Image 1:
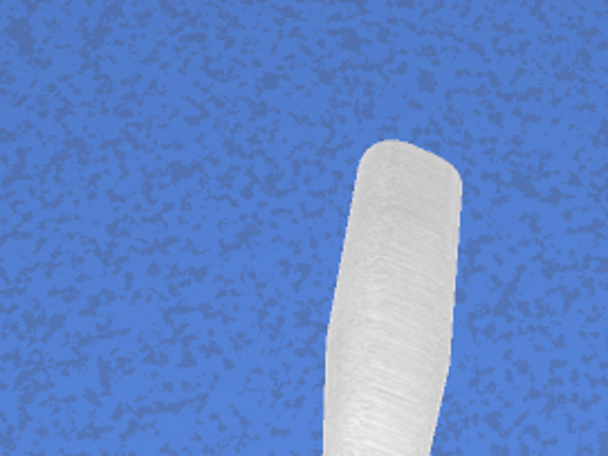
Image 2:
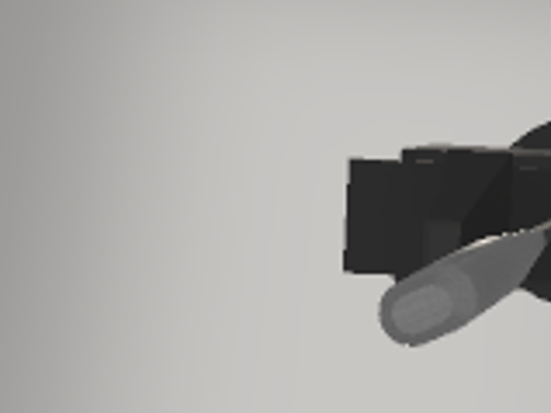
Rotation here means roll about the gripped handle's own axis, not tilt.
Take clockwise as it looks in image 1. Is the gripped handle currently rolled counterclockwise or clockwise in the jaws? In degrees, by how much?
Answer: 26° clockwise
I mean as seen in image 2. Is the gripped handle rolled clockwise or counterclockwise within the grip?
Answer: Counterclockwise
